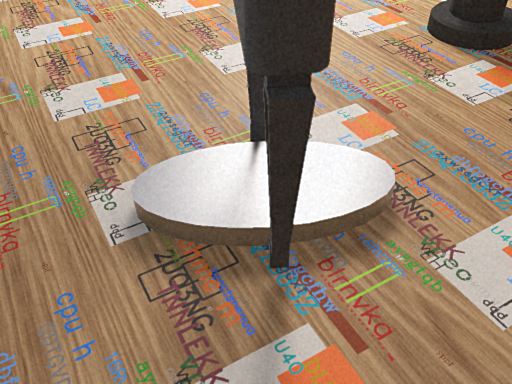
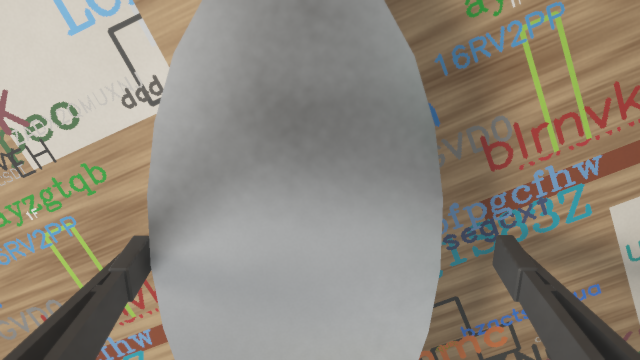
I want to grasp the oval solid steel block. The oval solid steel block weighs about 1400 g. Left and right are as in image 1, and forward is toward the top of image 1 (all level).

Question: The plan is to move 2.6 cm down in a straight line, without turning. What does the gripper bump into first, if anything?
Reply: The table
